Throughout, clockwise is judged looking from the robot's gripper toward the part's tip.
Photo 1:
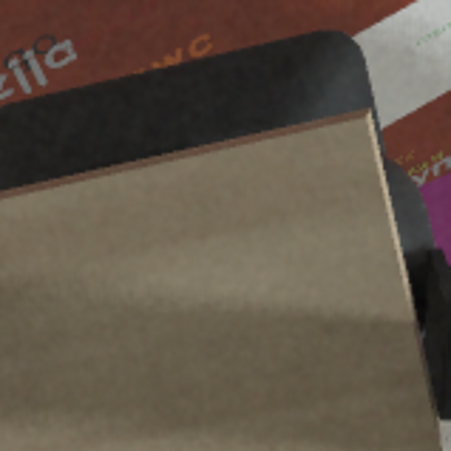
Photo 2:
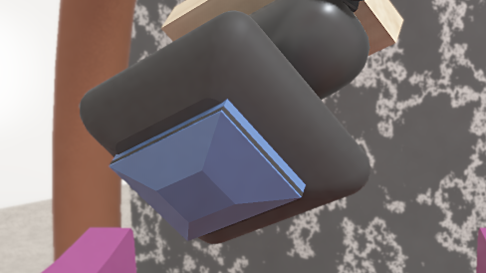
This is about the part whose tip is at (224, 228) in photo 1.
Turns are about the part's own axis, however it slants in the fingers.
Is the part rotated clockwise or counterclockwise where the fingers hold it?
counterclockwise
